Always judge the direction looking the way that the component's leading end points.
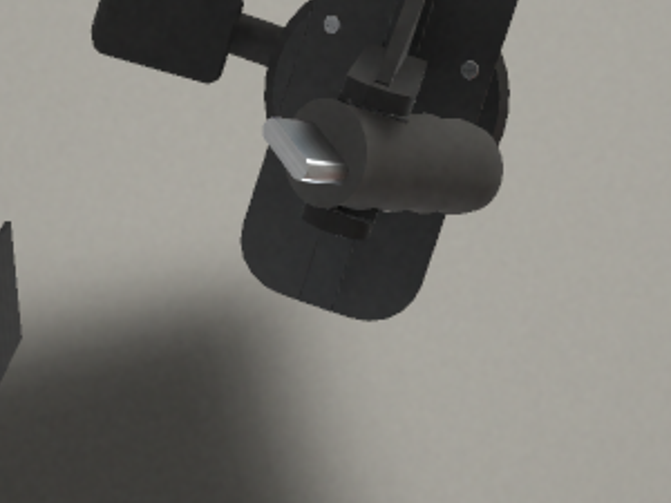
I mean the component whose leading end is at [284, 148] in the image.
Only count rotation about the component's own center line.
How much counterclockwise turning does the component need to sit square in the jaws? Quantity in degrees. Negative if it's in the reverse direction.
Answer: -23

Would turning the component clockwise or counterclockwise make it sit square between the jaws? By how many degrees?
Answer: 23 deg clockwise
